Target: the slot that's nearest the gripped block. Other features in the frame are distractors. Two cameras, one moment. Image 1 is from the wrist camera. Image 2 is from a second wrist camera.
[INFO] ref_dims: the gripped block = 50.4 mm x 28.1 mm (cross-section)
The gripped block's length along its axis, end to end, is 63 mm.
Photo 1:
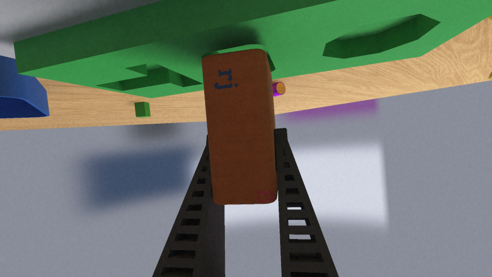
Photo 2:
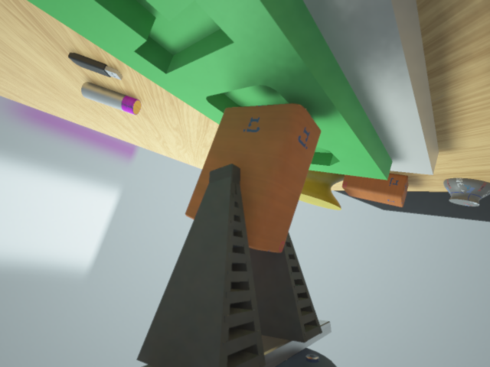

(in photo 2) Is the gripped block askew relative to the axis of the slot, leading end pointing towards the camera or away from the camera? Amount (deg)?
1° away
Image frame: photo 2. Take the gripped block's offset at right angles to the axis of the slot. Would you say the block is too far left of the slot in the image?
No
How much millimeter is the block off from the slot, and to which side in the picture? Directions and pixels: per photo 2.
13 mm to the right
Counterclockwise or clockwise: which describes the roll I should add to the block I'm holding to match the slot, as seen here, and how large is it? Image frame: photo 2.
Counterclockwise, 4°.
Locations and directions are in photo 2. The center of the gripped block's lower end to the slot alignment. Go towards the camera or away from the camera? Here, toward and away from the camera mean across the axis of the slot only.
away
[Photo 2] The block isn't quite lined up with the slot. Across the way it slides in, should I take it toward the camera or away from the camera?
away
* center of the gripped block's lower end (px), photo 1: x=242, y=67
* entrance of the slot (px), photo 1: x=243, y=64
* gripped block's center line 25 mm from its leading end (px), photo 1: x=245, y=116
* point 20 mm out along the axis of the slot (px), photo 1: x=246, y=98
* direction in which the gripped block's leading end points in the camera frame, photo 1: [-0.08, -1.00, -0.04]
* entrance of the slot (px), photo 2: x=249, y=107
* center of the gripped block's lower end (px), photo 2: x=270, y=119
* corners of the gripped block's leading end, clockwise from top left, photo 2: x=223, y=107, x=301, y=102, x=322, y=132, x=250, y=130
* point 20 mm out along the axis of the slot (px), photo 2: x=238, y=139
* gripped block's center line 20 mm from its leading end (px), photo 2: x=258, y=154
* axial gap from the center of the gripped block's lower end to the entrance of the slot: 7 mm
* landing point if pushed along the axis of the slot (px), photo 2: x=274, y=108
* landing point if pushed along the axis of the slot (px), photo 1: x=240, y=54
